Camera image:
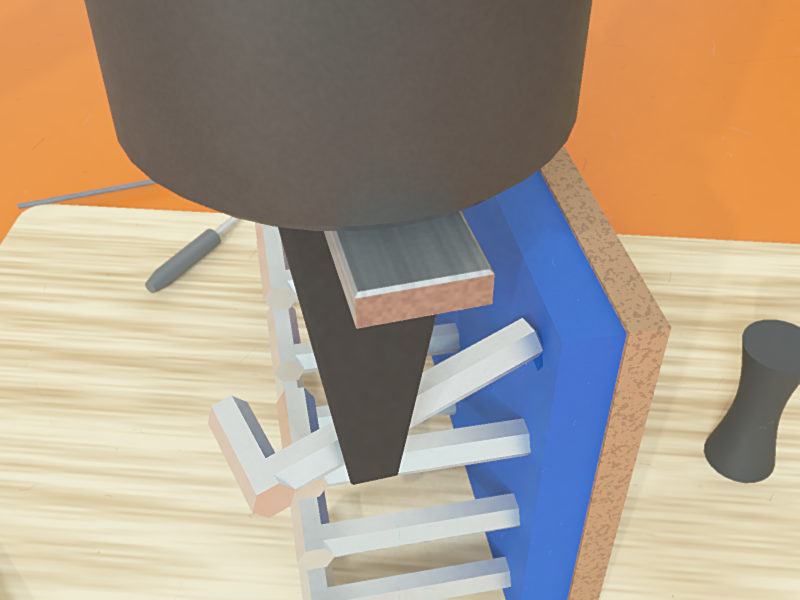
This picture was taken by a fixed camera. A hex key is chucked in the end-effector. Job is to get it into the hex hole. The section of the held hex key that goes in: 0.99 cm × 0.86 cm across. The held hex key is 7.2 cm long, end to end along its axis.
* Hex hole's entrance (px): (536, 349)
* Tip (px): (532, 336)
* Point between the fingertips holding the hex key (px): (364, 448)
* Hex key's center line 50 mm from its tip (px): (335, 445)
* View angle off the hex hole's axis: 74°
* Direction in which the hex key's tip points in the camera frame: [0.86, -0.45, 0.22]
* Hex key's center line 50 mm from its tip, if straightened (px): (310, 366)
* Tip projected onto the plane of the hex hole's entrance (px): (538, 335)
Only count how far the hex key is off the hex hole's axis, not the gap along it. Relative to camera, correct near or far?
Far
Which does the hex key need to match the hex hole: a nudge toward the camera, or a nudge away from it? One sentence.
It needs a nudge away from the camera.
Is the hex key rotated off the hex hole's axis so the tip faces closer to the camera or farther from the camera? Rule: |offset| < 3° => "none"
Farther
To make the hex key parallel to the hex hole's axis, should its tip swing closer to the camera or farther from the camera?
Closer
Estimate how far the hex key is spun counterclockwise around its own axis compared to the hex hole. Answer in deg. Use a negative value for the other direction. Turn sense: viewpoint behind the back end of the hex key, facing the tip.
1
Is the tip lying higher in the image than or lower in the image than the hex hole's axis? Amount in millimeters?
Higher, 3 mm
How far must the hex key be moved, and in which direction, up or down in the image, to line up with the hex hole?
3 mm down
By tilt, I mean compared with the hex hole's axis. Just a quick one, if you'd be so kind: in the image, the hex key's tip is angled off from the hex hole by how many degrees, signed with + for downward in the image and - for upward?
-20°
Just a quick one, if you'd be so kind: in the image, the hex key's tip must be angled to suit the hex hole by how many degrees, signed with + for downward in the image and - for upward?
+20°
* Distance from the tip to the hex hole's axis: 5 mm
